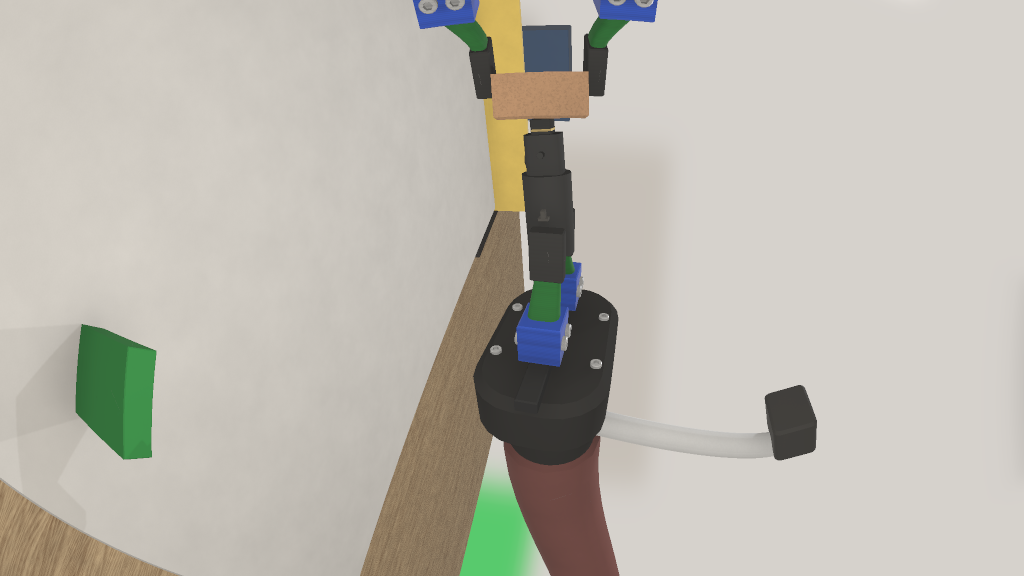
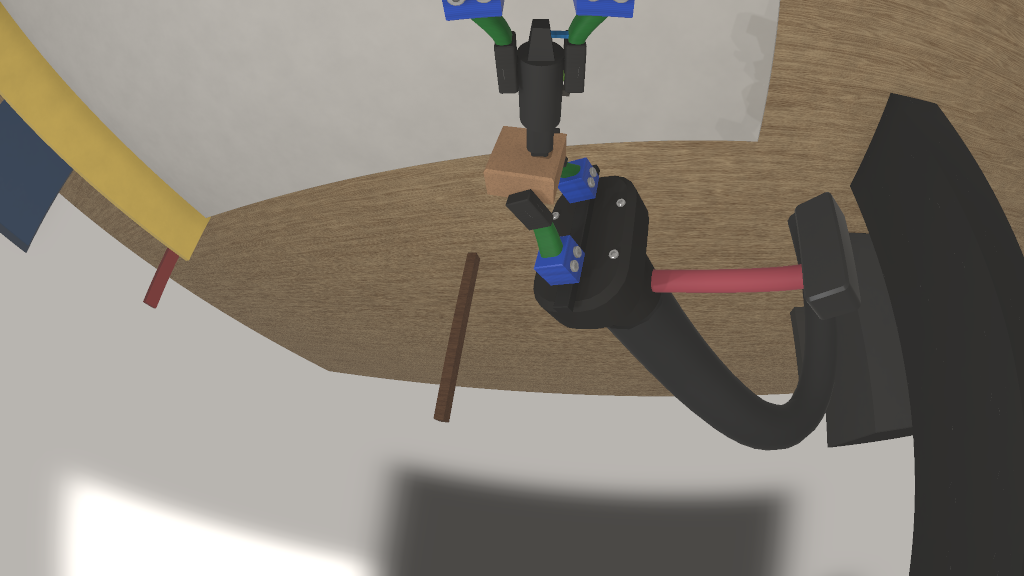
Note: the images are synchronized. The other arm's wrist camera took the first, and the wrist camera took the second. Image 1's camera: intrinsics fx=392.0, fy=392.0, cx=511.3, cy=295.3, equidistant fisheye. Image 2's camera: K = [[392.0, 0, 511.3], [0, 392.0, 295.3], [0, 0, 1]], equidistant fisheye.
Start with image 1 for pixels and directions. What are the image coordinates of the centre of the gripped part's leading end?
(541, 118)
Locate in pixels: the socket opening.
(539, 116)
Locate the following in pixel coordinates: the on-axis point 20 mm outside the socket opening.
(541, 170)
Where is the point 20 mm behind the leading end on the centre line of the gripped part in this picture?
(546, 172)
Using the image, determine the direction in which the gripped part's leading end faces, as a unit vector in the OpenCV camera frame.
[-0.10, -0.87, -0.48]
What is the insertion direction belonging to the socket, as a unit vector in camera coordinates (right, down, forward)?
[-0.05, -0.85, -0.52]
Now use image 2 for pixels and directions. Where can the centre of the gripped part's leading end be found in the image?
(539, 150)
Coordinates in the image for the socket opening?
(542, 151)
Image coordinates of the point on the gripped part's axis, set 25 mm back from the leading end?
(540, 107)
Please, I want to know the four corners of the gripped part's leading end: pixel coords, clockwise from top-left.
(530, 144), (548, 144), (548, 157), (530, 156)
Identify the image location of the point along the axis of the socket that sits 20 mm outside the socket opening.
(542, 116)
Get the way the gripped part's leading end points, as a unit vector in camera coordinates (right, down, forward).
[0.04, 0.38, 0.92]
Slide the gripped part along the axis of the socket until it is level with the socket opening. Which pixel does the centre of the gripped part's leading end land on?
(539, 152)
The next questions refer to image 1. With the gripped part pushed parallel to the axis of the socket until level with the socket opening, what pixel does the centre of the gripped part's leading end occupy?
(541, 116)
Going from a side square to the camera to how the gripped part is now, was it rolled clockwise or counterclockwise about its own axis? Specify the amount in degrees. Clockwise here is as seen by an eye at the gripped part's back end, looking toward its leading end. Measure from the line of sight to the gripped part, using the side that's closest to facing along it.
12.9 deg counterclockwise
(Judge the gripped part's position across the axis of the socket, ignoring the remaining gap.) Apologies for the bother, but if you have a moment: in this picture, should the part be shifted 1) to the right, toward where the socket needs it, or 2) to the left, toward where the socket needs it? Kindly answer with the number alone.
2
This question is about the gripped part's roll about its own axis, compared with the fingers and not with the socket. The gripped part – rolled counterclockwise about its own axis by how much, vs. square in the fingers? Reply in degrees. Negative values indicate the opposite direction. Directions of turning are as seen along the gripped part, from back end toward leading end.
0.2
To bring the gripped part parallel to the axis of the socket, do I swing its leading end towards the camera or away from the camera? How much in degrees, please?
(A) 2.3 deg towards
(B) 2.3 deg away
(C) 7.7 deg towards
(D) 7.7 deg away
A
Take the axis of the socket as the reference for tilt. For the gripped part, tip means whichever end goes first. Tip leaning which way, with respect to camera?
Away from the camera.
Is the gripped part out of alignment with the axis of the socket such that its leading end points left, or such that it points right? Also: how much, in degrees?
2.8 deg left
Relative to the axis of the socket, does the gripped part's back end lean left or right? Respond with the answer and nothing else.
right
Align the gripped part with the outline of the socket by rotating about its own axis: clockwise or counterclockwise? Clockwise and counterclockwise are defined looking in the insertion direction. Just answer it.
clockwise
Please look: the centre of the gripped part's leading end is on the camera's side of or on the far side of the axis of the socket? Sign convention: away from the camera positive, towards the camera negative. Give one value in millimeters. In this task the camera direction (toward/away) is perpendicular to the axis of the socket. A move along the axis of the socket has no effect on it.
1.2
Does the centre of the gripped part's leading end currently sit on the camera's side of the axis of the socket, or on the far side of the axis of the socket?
far side
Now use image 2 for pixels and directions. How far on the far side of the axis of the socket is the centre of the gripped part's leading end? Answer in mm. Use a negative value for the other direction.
-0.6
